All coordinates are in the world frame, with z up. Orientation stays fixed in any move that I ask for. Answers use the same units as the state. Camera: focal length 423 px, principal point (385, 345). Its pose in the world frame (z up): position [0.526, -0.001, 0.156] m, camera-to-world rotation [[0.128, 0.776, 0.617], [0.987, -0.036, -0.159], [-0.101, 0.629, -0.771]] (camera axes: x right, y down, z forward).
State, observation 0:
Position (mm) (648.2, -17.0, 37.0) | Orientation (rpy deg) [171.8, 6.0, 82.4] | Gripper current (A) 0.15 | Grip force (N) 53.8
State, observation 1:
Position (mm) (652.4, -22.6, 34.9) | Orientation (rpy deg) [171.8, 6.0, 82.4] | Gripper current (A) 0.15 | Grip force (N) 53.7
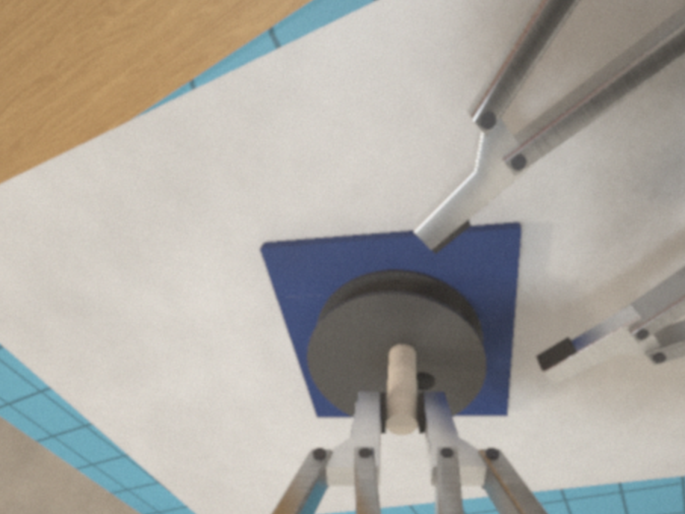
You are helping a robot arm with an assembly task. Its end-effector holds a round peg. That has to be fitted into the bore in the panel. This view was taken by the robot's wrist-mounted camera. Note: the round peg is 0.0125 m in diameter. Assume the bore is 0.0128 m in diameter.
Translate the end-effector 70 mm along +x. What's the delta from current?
(70.0, 0.0, 0.0)
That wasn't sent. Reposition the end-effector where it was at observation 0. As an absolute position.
(648.2, -17.0, 37.0)
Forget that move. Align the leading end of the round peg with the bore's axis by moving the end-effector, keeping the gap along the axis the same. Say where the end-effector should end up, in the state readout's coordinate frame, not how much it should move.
(671.0, -14.2, 34.9)
